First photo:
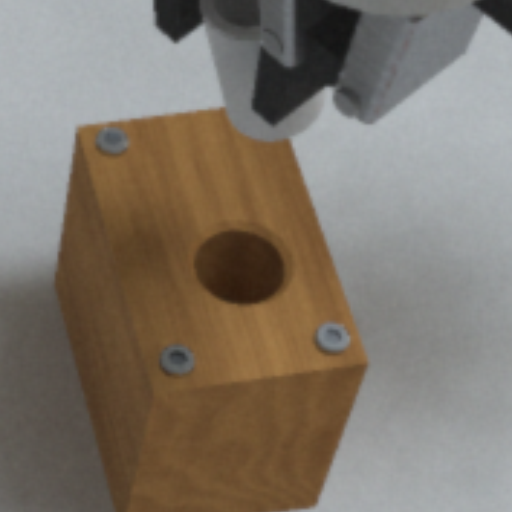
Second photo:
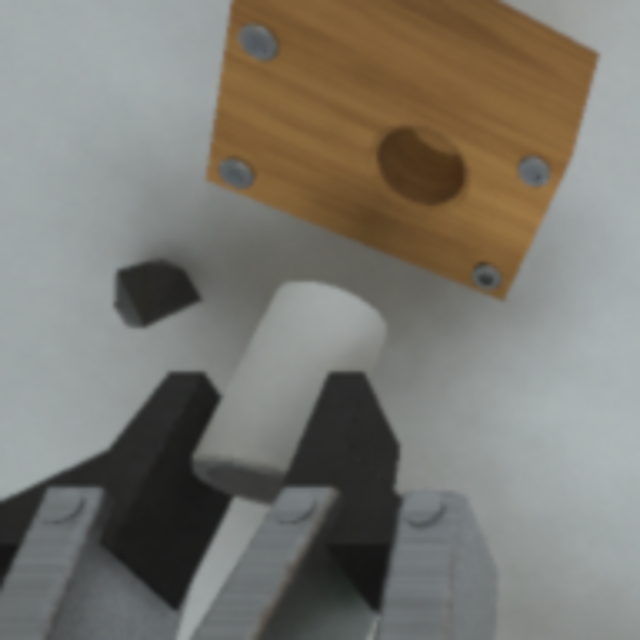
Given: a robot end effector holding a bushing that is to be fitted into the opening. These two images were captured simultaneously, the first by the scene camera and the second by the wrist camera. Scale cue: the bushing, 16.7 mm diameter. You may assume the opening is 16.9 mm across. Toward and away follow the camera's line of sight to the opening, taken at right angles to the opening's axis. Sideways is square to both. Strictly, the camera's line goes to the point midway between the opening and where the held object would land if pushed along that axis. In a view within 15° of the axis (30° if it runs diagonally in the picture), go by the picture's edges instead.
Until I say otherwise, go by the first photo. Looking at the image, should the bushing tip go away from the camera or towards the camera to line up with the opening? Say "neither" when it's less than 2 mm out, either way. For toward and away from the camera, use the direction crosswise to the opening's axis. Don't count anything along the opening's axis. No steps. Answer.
neither
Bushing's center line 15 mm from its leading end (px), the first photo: (263, 48)
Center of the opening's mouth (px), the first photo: (240, 262)
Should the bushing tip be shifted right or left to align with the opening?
Right
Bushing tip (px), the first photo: (275, 99)
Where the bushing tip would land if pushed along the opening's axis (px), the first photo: (234, 257)
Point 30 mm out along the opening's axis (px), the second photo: (373, 256)
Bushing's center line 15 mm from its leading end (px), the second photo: (295, 396)
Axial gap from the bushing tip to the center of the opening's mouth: 46.0 mm
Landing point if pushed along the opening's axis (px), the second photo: (411, 171)
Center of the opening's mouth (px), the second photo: (419, 170)
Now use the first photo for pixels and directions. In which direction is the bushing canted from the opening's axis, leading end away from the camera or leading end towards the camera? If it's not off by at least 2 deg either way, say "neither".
Away
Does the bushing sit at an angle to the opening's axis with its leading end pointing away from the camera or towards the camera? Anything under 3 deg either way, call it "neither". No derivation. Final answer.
Away
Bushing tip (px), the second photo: (332, 315)
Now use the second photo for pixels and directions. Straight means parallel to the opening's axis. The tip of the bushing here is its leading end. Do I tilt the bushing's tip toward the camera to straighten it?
No.
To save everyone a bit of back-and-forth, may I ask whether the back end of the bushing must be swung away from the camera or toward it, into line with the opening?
Toward
